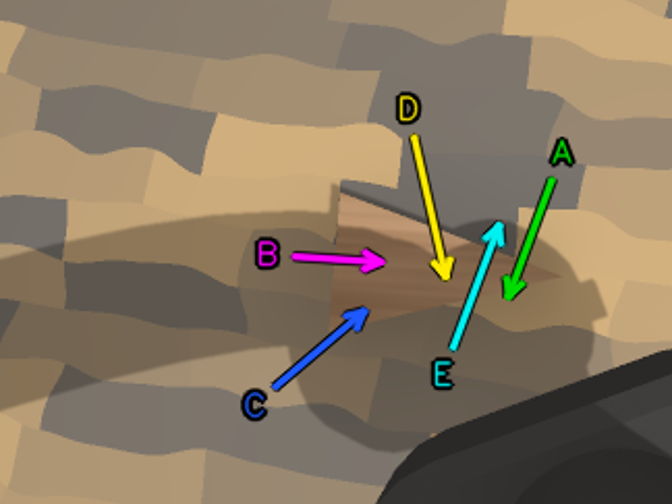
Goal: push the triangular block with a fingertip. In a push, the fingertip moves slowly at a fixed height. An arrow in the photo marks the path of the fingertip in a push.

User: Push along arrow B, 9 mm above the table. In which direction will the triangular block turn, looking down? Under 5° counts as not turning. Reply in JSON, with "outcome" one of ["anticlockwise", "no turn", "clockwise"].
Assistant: {"outcome": "no turn"}
